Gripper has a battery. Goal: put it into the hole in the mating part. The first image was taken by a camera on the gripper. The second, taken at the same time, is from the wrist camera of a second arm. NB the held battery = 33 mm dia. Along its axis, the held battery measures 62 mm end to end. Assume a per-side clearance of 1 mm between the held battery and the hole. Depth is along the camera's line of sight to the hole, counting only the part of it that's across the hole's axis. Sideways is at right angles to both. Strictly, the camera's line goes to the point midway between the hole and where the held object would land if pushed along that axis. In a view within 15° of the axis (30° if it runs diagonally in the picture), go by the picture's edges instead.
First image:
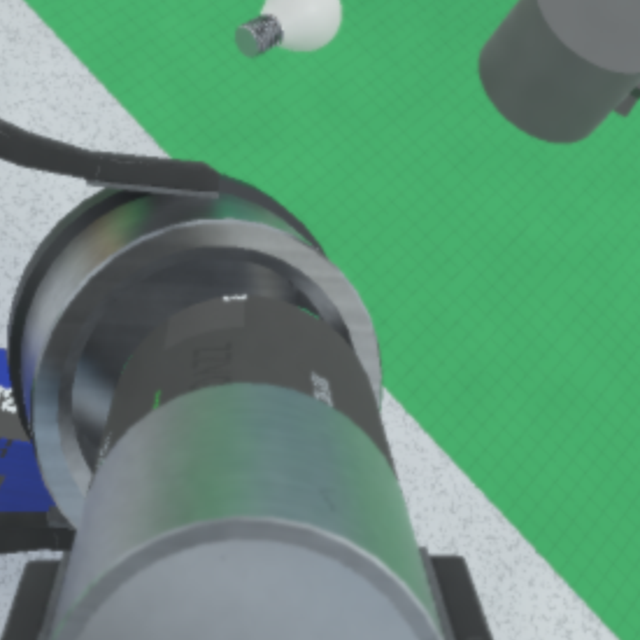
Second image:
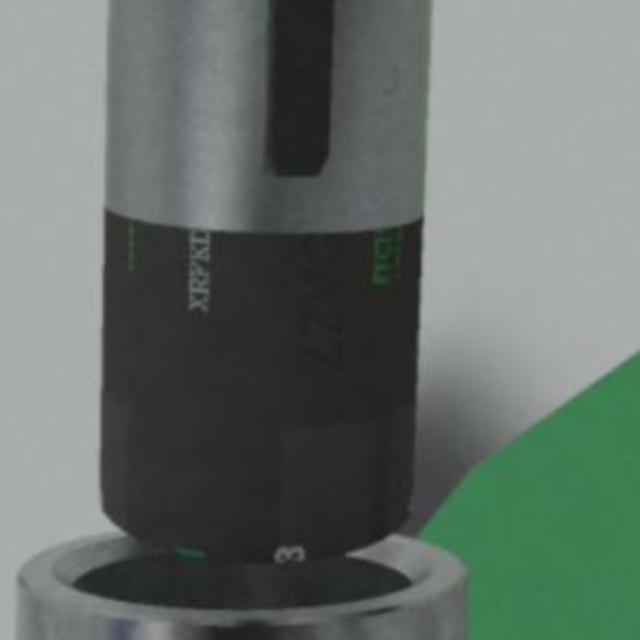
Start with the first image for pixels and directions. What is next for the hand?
Tilt the battery's tail end 11 degrees right and 7 degrees away from the camera, pivoting on its tip. Shift the battery 1.5 mm left and 2.8 mm toward the camera. Then push it straight in.
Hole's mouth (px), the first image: [212, 399]
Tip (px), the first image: [243, 428]
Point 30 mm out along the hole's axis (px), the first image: [270, 500]
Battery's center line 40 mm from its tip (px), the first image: [245, 593]
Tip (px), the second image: [255, 497]
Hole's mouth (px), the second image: [243, 562]
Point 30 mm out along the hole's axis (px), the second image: [244, 268]
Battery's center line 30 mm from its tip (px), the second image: [263, 217]
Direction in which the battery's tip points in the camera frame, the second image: [-0.03, 1.00, 0.09]
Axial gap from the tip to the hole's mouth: 6.0 mm
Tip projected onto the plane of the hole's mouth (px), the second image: [255, 556]
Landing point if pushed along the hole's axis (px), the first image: [233, 410]
